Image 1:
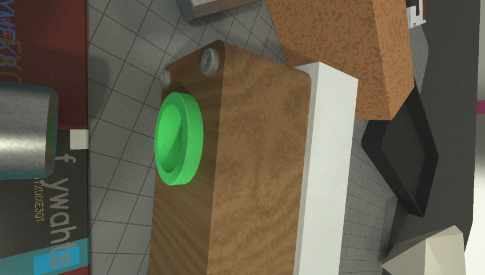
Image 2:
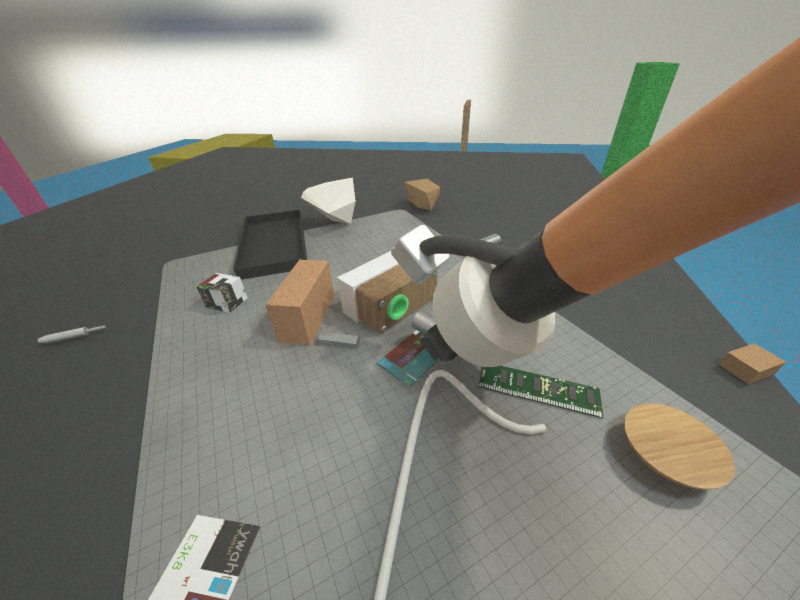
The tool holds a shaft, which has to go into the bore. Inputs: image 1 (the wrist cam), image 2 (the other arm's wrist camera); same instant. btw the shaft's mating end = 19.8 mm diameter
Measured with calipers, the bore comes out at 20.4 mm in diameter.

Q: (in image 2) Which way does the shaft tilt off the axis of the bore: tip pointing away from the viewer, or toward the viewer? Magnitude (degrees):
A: 0.0°
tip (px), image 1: (55, 132)
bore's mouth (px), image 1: (168, 138)
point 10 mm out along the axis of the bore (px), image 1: (131, 136)
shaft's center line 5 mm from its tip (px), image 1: (25, 131)
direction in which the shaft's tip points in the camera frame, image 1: [0.78, 0.05, 0.62]
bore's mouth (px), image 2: (399, 308)
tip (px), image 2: (417, 319)
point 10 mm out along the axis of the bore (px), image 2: (406, 312)
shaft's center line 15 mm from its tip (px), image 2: (429, 325)
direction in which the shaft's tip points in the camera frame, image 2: [-0.71, -0.40, 0.58]
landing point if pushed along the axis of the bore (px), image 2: (399, 308)
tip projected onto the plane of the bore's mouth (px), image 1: (168, 138)
